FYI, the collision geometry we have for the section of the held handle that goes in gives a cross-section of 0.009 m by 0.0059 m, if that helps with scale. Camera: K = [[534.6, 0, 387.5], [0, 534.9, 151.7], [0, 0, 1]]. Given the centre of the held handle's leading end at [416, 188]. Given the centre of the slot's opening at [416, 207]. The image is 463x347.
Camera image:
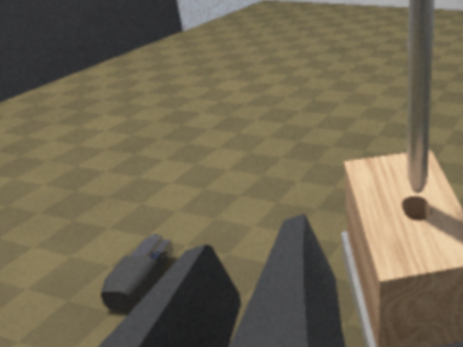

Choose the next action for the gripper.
It's lined up and straight, so slide it straight in.
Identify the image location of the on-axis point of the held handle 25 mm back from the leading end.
[418, 122]
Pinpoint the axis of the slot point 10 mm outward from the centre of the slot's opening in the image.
[418, 184]
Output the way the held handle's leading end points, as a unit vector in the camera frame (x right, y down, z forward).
[0.01, 0.82, 0.58]
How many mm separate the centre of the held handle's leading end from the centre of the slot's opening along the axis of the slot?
8 mm
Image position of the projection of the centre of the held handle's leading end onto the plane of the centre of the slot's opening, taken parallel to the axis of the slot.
[415, 206]
